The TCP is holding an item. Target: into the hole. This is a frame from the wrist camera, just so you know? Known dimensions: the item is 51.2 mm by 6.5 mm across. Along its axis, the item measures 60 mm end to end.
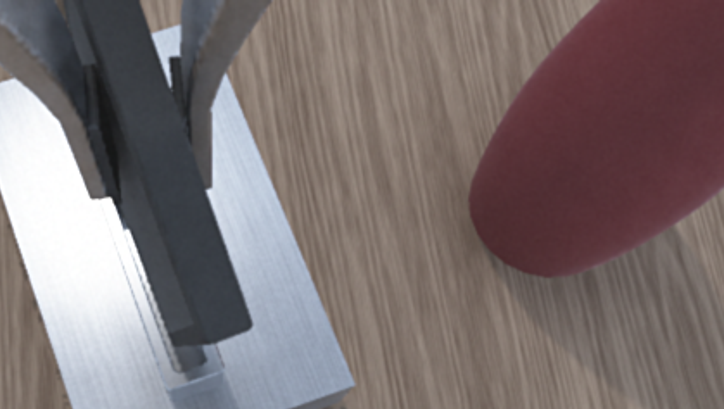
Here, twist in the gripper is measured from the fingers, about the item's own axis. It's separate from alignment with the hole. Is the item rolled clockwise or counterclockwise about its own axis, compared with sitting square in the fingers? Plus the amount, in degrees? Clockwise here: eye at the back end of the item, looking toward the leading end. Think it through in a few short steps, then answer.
Across its leading end, its midline runs from [130, 237] to [158, 227]
Square in the fingers, that would run from [129, 233] to [159, 231]
So it's rolled about 15° counterclockwise
Answer: counterclockwise, 15 degrees
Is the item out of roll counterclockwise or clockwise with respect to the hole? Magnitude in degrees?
counterclockwise, 2 degrees
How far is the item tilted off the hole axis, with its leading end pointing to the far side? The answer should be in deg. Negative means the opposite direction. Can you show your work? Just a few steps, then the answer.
Leading end at [144, 232]
50 mm back along its center line: [153, 157]
If it were straight, that would be at [98, 41]
The difference has a component of 108.8 px to the near side
At about 6.67 px/mm, that's 108.8 / 6.67 = 16.3 mm
Its back end leans asin(16.3 / 50) = 19° that way, so its leading end points to the far side
Answer: 19
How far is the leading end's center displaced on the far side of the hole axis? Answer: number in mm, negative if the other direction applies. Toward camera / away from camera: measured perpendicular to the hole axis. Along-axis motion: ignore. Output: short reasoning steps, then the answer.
Leading end at [144, 232], hole at [155, 267]
Gap along the axis ≈ 12.1 mm
Pushed straight in, it lands at [150, 258]
Its miss has a component of 10.6 px to the far side
Scale that way ≈ 3.91 px/mm
Offset = 10.6 / 3.91 = 2.7 mm
Answer: 2.7
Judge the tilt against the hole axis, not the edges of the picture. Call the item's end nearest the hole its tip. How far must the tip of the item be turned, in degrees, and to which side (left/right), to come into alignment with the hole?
4 degrees, right
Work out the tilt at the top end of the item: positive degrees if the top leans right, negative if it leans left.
+4°
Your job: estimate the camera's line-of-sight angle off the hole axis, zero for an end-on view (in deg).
26 degrees
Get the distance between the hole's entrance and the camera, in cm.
14.3 cm
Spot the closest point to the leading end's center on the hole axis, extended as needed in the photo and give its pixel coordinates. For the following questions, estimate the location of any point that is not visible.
[149, 243]
